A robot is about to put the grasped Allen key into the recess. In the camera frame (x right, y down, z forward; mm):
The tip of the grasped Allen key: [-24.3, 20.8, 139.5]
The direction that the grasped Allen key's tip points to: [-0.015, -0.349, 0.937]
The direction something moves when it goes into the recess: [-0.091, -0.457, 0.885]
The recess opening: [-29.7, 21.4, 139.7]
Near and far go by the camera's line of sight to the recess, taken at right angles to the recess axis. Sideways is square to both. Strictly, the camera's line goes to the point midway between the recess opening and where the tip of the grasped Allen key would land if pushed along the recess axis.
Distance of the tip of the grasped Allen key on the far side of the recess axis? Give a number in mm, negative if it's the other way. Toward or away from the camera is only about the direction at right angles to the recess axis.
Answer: -2

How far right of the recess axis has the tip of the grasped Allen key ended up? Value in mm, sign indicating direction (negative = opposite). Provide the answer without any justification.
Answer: 5

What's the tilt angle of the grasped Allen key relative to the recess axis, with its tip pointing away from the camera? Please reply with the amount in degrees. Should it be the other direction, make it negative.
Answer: 6

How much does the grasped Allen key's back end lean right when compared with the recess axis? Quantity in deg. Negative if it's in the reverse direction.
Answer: -6
